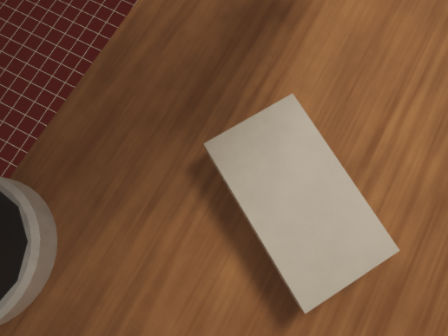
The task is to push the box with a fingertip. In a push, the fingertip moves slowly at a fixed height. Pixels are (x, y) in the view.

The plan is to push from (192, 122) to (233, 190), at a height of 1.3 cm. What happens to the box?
It slides, and turns counterclockwise by about 20° (seen from above).
